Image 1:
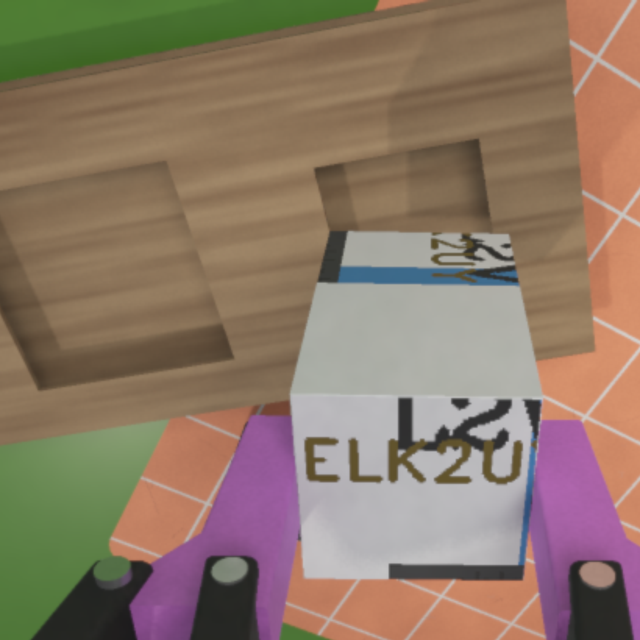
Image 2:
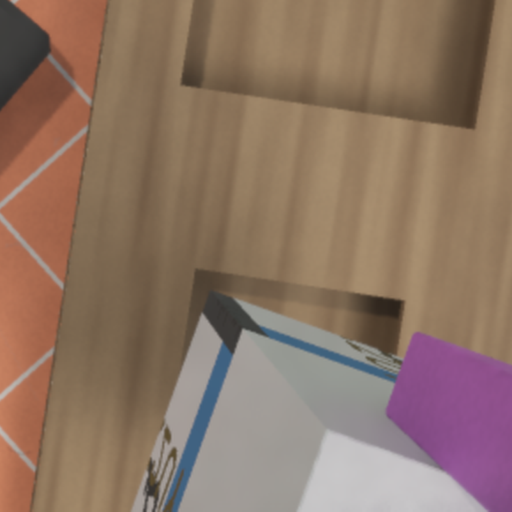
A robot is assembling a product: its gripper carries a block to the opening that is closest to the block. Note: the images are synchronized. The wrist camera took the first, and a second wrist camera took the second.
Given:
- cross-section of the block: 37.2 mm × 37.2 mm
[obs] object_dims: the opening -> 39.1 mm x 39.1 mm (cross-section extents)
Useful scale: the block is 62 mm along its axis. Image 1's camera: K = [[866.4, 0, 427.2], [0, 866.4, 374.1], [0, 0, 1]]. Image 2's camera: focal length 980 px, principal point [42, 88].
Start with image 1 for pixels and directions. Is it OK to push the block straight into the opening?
Not yet. Twist the block 11 degrees counterclockwise, as seen from its rear end. Shift the block 1.5 mm left and 6.9 mm to the near side. Then push it straight in.
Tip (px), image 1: [418, 311]
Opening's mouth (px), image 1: [411, 230]
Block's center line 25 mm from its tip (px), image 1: [417, 371]
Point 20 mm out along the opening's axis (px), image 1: [411, 265]
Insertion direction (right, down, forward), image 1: [-0.02, -0.53, 0.85]
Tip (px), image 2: [282, 442]
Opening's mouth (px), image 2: [284, 388]
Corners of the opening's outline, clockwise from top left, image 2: [195, 268], [405, 300], [372, 509], [163, 476]
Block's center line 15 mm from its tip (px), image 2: [309, 481]
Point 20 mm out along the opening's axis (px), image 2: [312, 427]
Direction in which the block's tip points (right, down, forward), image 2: [0.00, 0.00, 1.00]
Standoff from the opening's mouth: 28.9 mm
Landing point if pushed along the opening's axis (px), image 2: [246, 384]
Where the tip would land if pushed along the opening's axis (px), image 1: [417, 257]
